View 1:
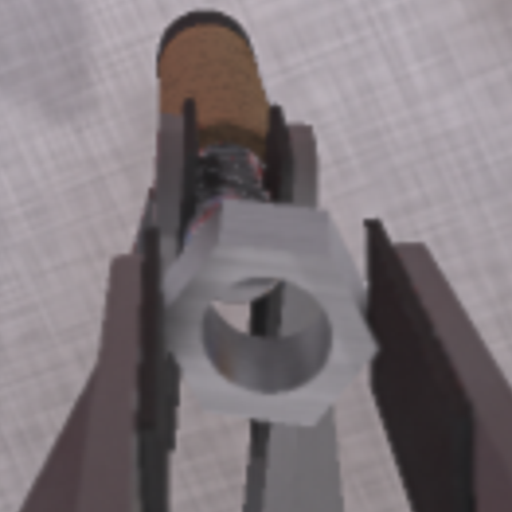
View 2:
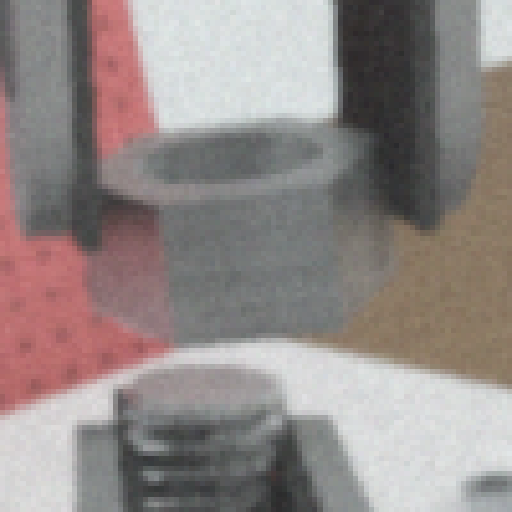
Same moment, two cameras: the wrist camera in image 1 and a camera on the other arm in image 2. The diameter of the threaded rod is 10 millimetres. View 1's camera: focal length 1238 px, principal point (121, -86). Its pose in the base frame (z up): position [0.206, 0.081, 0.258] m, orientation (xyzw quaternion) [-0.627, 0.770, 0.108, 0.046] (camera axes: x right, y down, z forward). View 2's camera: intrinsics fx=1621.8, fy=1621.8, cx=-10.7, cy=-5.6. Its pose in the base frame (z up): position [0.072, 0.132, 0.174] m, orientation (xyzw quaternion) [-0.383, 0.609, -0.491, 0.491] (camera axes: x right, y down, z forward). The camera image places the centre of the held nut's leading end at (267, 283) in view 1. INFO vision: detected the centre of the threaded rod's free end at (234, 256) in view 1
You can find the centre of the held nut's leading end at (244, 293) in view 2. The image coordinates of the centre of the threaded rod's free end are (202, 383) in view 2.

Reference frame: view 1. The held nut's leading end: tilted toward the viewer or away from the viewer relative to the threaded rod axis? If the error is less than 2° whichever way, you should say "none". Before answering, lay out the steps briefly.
If it were straight, the held nut would be seen about 24° from end-on
It's seen about 30° from end-on
Its tail end leans 30 - 24 = 6° away from the viewer, so its leading end points toward the viewer
Answer: toward
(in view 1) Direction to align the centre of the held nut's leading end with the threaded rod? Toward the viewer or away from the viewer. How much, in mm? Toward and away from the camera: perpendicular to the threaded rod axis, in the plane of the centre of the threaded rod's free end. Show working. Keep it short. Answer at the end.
View 1: leading end at (267, 283), threaded rod at (234, 256)
View 2: leading end at (244, 293), threaded rod at (202, 383)
Let g be the gap along the axis, d the offset away from view 1's camera, and s the offset to the right in view 1
s ≈ 2.6 mm
In view 1 it looks 2.7 mm out along the axis: 0.38 g + 0.92 d - 0.03 s = 2.7
In view 2 it looks 5.2 mm out along the axis: 0.96 g - 0.26 d + 0.08 s = 5.2
Solving: g = 5.4 mm, d = 0.8 mm
Answer: toward, 0.8 mm
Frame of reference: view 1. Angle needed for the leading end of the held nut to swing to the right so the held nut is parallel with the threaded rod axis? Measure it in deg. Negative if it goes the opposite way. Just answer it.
-7
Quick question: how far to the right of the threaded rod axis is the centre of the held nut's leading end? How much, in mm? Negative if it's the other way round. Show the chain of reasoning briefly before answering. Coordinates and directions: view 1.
Leading end at (267, 283), threaded rod at (234, 256)
Gap along the axis ≈ 5.4 mm
Pushed straight on, it lands at (262, 260)
Its miss has a component of 27.4 px to the right
Scale that way ≈ 10.56 px/mm
Offset = 27.4 / 10.56 = 2.6 mm
Answer: 2.6
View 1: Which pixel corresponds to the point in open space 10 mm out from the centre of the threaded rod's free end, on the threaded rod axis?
(241, 301)
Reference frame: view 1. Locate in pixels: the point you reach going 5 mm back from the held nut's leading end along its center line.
(266, 313)
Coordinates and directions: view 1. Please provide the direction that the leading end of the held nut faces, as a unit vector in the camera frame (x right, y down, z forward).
[0.13, -0.23, 0.97]
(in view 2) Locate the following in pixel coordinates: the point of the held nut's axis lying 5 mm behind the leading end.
(234, 213)
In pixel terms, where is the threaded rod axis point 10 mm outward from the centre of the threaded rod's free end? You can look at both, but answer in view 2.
(195, 218)
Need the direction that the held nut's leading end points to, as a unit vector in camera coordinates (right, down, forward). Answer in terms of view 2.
[0.14, 0.98, 0.15]
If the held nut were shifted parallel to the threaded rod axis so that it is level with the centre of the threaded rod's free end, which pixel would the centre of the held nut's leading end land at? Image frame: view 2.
(248, 382)
